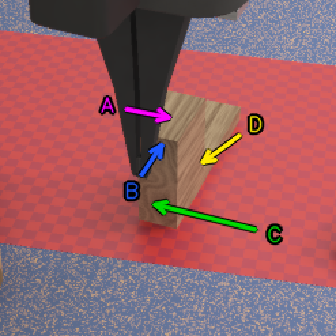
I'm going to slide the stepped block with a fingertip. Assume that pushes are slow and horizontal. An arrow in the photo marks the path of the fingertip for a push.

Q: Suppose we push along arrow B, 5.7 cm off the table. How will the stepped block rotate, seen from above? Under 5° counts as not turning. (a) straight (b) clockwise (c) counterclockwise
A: a
